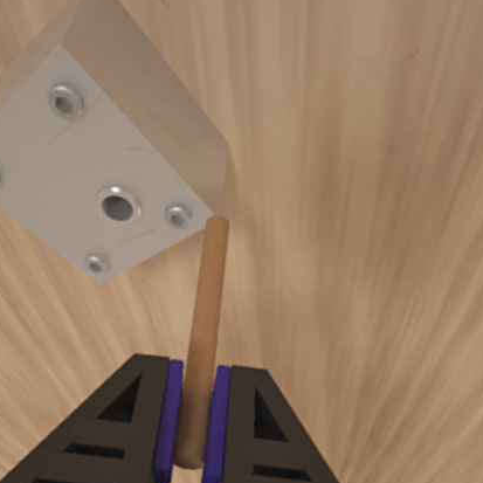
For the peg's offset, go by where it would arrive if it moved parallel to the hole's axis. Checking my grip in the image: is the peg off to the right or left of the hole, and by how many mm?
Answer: Right, 18.5 mm

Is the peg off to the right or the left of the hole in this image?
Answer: The right
